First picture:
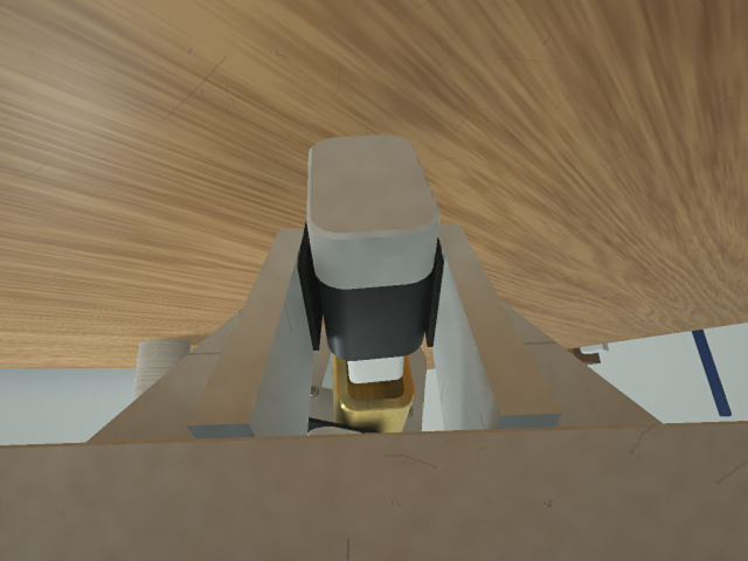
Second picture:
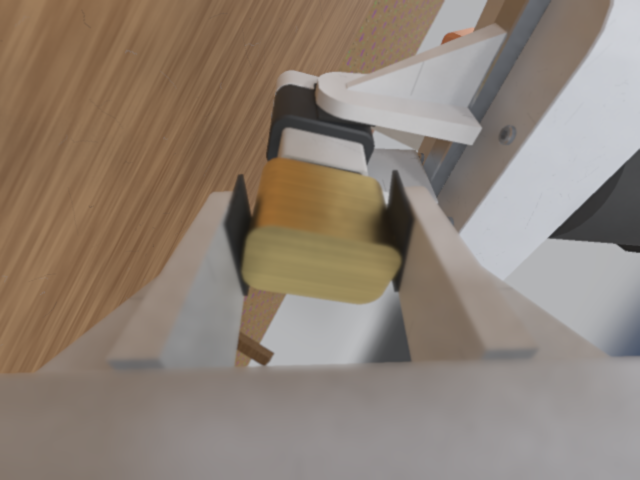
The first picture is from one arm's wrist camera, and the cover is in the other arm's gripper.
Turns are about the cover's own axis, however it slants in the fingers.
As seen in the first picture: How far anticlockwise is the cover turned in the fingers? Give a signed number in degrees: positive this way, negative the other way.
16
